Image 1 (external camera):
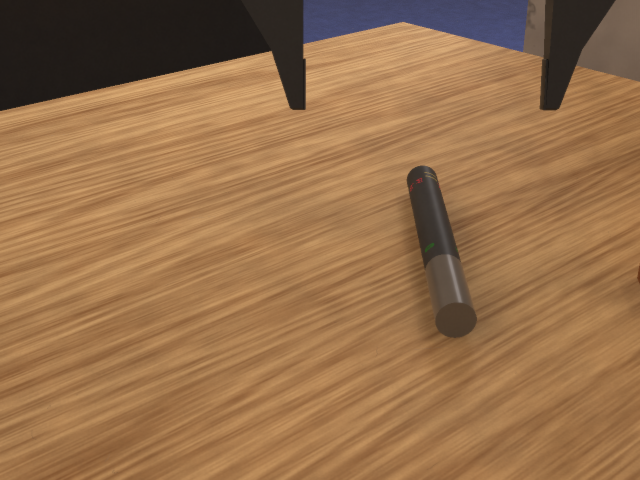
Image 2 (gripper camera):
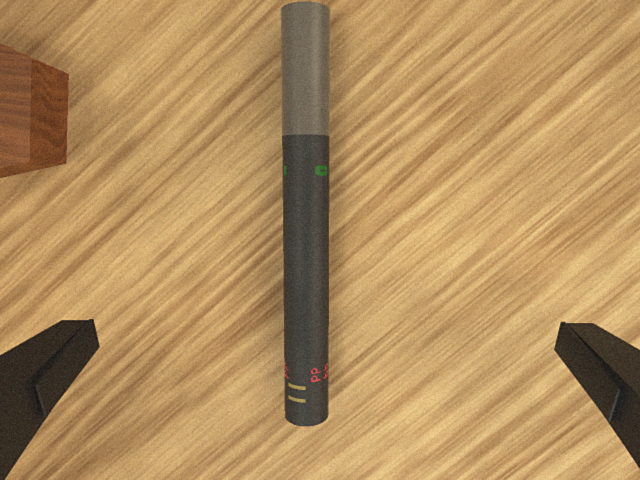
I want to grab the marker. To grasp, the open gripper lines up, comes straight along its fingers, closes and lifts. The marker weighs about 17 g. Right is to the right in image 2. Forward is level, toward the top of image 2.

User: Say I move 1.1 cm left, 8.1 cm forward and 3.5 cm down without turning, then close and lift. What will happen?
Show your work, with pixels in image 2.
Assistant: Open fingertips: (102, 16) and (475, 15)
Their height above the table: 2.8 cm
Way in: clear.
Between the pads: nothing. They close 1.2 cm short of it.
Answer: The fingers miss it, and close on air.

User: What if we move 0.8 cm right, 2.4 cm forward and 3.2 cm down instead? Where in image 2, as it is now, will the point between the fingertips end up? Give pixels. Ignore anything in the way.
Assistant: (354, 219)

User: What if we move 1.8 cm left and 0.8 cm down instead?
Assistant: (251, 322)

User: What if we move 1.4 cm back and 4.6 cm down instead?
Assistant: (325, 326)

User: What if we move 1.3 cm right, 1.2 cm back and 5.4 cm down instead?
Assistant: (363, 315)

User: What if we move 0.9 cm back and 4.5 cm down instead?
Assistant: (325, 313)

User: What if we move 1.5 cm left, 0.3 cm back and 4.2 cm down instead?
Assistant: (279, 297)
